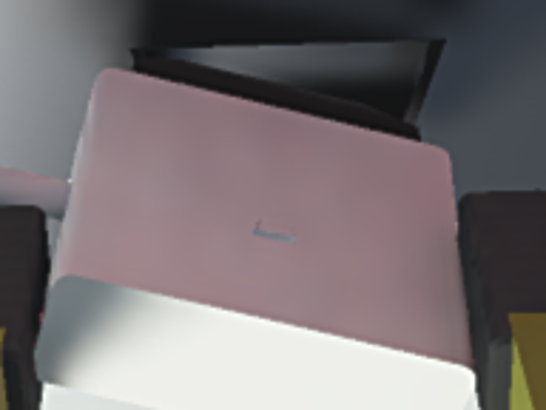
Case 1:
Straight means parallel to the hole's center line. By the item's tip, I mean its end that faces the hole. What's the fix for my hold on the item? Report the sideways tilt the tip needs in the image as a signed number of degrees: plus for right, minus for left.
-4°
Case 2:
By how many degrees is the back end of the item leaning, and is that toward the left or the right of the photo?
4°, toward the left.
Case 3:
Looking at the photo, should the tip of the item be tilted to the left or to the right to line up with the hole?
To the left.
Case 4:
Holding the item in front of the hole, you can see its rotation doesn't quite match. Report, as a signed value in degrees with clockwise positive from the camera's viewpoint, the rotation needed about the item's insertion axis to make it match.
-16 degrees
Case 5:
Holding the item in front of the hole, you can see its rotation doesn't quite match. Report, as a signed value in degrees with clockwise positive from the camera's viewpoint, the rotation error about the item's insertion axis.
+16 degrees
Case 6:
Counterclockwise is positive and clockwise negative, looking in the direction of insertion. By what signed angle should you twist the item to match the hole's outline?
+16°
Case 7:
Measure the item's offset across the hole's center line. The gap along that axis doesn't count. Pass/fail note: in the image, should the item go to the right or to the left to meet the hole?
To the right
